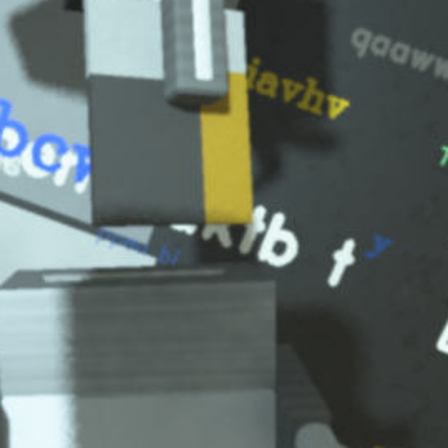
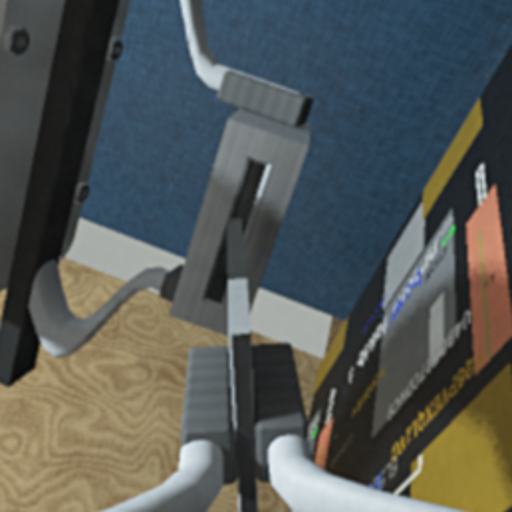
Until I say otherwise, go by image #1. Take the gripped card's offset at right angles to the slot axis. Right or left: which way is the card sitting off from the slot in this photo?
right
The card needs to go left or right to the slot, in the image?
Left
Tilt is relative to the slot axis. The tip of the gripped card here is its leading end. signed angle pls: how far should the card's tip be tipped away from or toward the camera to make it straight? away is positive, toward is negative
+9°
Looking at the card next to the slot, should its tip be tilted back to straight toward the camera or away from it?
Its tip should be tilted back away from the camera.
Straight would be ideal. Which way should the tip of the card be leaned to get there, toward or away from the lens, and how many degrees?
Away from the lens, 9°
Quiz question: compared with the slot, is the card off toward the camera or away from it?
Away from it
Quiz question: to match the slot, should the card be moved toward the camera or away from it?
Toward it
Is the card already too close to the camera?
No
